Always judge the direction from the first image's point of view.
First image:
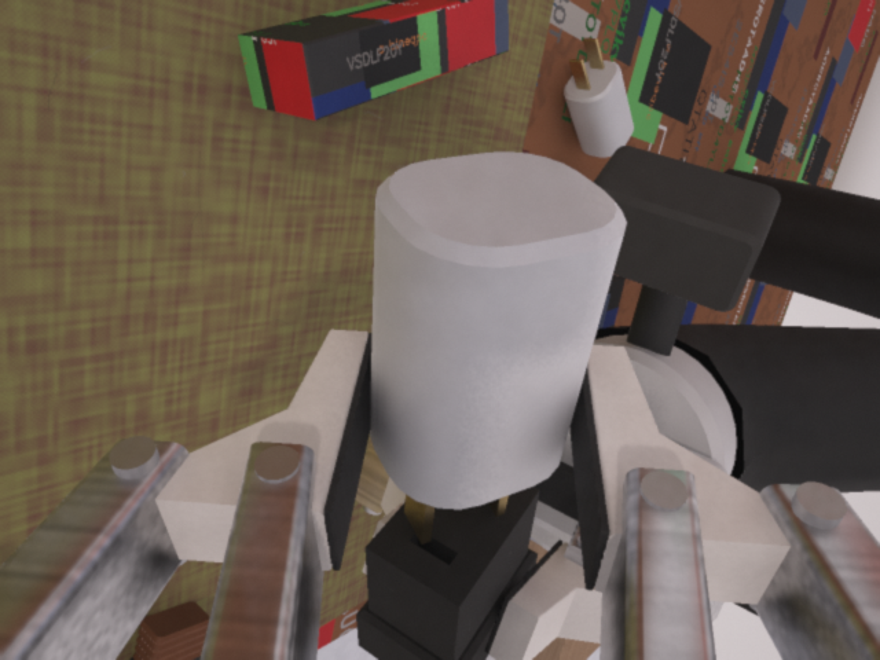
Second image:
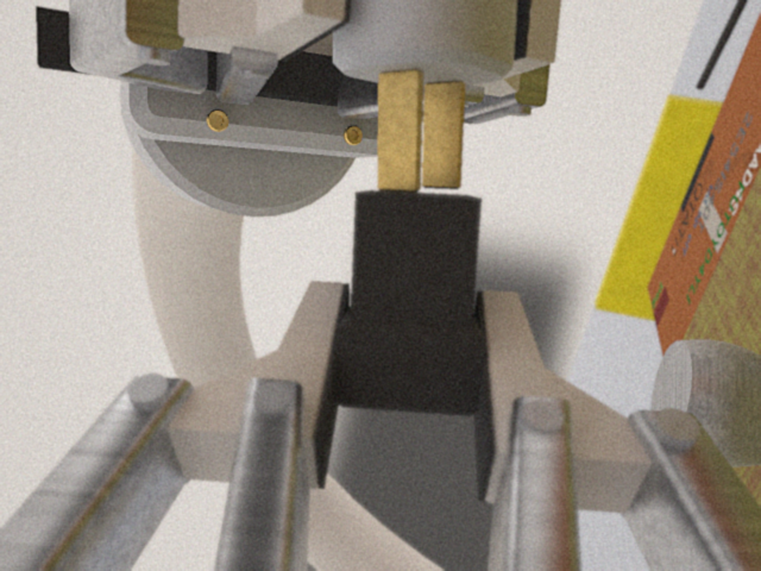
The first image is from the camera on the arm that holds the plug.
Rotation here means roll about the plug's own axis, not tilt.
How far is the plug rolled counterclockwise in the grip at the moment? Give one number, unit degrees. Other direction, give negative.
31

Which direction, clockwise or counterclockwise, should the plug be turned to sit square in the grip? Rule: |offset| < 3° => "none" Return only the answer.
clockwise
